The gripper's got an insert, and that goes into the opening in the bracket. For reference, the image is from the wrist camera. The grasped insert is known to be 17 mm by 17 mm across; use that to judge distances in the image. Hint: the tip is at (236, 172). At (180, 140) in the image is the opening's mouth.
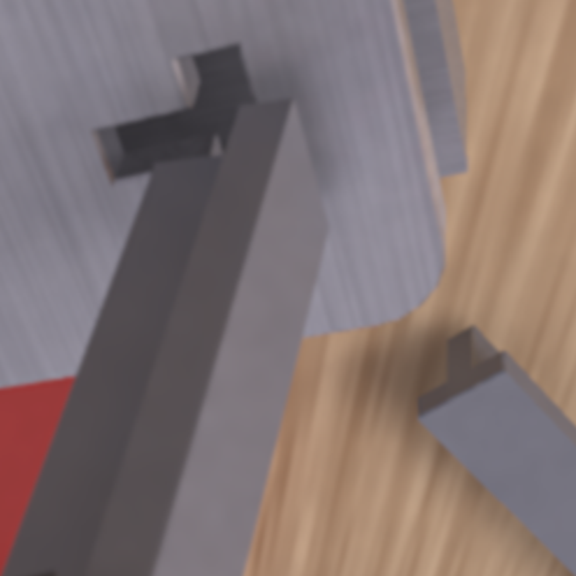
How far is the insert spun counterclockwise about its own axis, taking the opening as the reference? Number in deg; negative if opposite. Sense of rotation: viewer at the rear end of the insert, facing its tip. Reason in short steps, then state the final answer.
Across its tip, its midline runs from (163, 181) to (312, 163)
Matched to the opening, that would run from (164, 182) to (312, 161)
So it's rolled about 1° clockwise
Answer: -1
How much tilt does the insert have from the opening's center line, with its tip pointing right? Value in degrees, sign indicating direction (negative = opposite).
4
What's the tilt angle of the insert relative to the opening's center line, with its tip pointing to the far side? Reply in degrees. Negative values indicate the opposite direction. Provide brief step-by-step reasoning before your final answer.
Tip at (236, 172)
50 mm back along its center line: (119, 540)
If it were straight, that would be at (170, 493)
The difference has a component of 62.7 px to the far side
At about 8.11 px/mm, that's 62.7 / 8.11 = 7.7 mm
Its rear end leans asin(7.7 / 50) = 9° that way, so its tip points to the near side
Answer: -9
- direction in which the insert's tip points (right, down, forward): [0.27, -0.78, 0.57]
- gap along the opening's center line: 3.5 mm
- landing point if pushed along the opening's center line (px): (239, 155)
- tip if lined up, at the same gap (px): (175, 157)
